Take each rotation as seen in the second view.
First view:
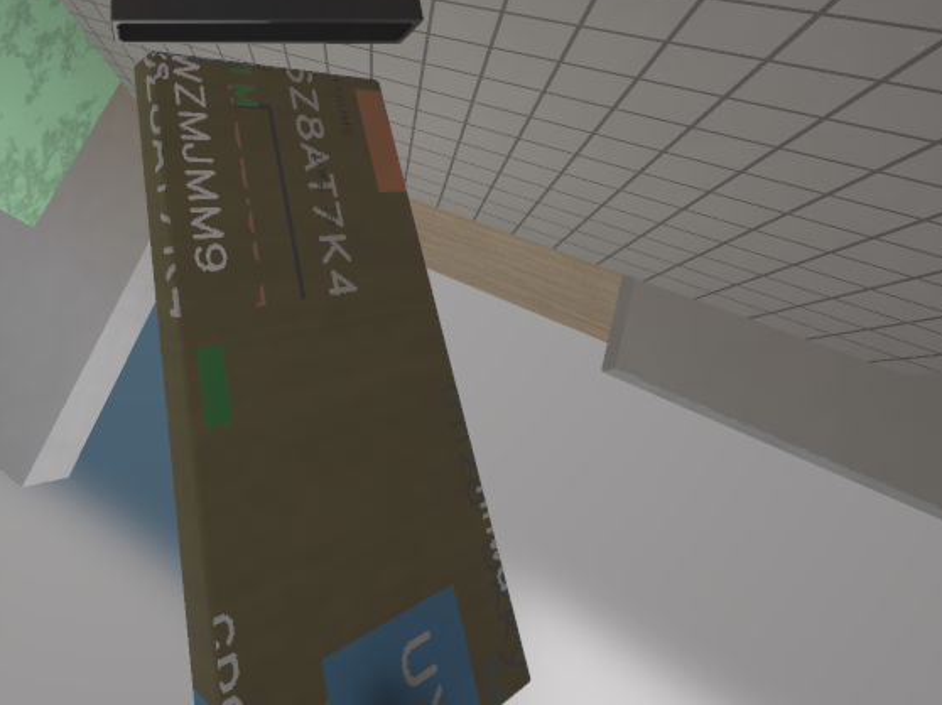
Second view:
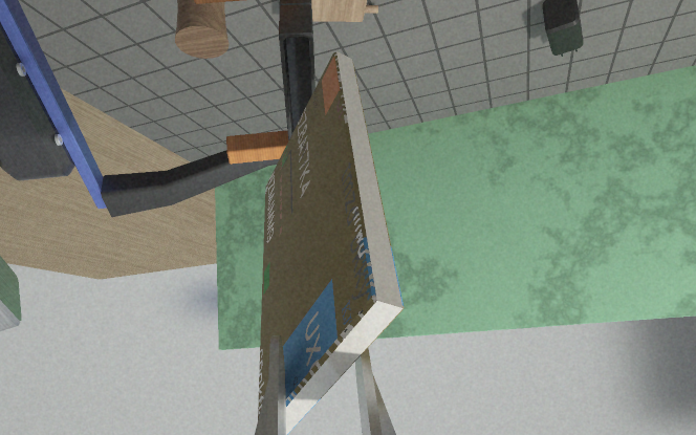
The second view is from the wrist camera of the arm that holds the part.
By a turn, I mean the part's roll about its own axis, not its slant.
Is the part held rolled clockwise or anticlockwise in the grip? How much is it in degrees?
clockwise, 28°
